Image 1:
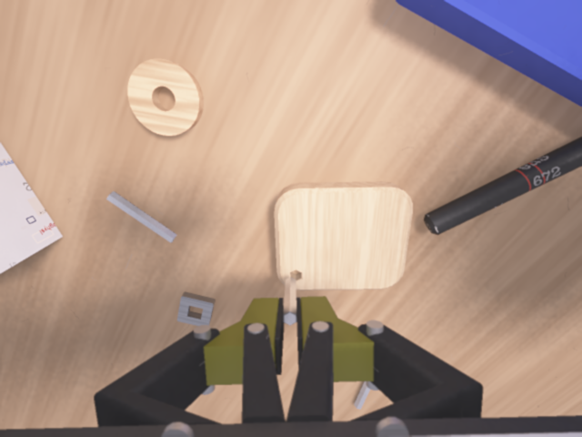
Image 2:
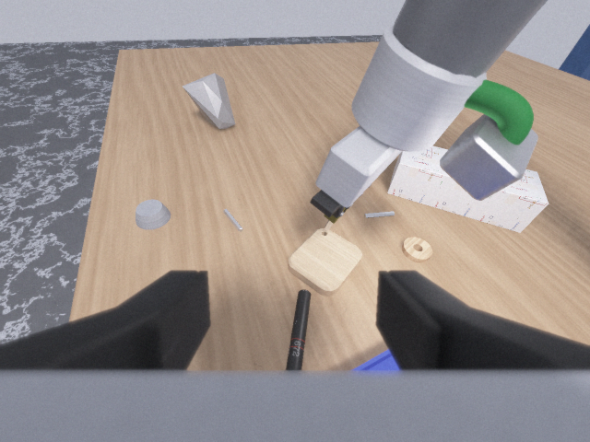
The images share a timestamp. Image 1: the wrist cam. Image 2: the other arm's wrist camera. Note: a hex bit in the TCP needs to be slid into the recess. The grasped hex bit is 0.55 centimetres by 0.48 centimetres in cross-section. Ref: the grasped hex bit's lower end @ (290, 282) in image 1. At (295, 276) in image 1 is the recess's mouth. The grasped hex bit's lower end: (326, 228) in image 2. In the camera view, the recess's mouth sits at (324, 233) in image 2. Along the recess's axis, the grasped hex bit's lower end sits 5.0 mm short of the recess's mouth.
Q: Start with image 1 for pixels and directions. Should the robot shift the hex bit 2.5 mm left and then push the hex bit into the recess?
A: Not yet. That move goes the wrong way. Swing the hex bit's tail end 13 deg farther from the camera, pivoting on its tip. Shift the hex bit 2.5 mm right. Then push it straight in.
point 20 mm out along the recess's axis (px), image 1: (296, 302)
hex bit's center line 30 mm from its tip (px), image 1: (290, 311)
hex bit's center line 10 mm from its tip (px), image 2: (329, 223)
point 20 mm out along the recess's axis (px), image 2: (327, 219)
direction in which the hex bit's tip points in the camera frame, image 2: [-0.24, 0.56, 0.80]
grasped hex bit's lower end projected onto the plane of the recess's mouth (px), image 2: (325, 231)
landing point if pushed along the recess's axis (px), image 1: (290, 276)

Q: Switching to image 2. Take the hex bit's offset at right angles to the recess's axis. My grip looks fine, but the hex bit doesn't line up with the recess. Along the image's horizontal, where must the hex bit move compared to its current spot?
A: To the left of it.

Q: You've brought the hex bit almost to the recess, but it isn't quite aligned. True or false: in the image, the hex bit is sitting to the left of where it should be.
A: False
